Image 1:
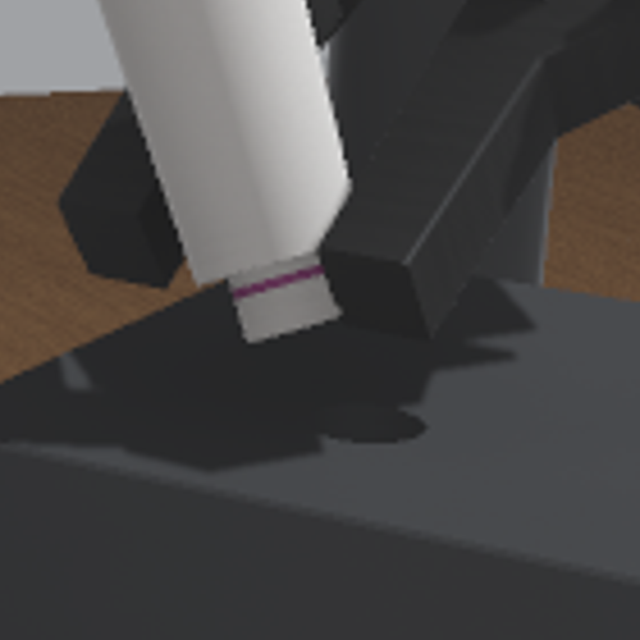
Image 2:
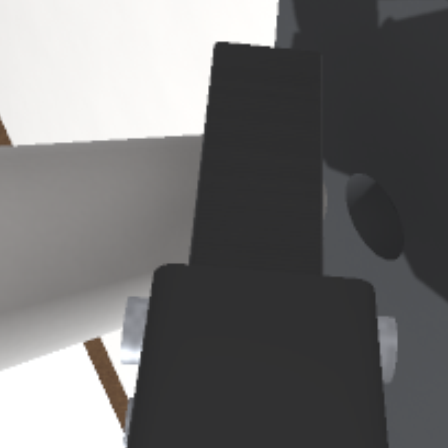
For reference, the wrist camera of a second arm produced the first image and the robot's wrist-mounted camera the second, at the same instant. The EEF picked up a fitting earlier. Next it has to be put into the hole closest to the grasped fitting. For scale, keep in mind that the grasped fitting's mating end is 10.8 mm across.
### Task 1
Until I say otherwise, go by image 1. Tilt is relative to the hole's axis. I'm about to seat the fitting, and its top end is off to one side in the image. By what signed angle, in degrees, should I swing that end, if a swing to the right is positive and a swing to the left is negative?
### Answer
20°

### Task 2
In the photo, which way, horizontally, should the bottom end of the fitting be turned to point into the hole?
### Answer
Left

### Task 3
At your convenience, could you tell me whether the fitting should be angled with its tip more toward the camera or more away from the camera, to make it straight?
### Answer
Away

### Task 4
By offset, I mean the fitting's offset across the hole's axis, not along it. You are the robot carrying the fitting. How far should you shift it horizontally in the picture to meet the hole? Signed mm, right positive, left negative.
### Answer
+7.1 mm

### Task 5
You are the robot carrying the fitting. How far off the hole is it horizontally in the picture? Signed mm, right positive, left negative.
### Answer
-7.1 mm

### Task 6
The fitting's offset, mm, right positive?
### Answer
-7.1 mm

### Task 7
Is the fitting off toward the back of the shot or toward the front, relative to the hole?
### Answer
Toward the front

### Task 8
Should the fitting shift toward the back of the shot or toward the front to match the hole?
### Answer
Toward the back
